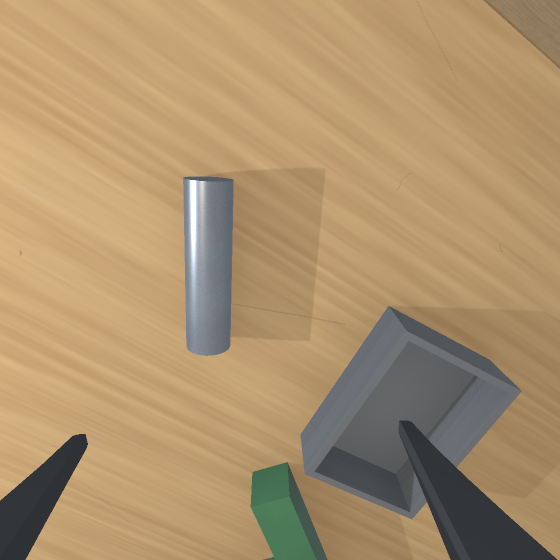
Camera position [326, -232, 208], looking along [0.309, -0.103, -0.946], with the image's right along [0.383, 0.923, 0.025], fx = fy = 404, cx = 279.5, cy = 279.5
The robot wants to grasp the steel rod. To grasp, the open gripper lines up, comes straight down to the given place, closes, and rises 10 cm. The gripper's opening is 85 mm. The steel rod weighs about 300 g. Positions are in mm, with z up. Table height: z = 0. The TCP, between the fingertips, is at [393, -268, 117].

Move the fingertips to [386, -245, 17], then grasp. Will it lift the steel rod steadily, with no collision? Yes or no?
No

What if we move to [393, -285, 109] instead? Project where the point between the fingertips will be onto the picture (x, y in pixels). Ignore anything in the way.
[191, 431]

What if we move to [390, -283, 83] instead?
[205, 375]

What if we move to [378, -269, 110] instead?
[219, 376]

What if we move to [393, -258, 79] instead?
[273, 351]

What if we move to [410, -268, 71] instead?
[268, 383]

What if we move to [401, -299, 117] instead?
[155, 489]

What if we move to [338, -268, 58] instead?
[191, 210]

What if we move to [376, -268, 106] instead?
[222, 361]
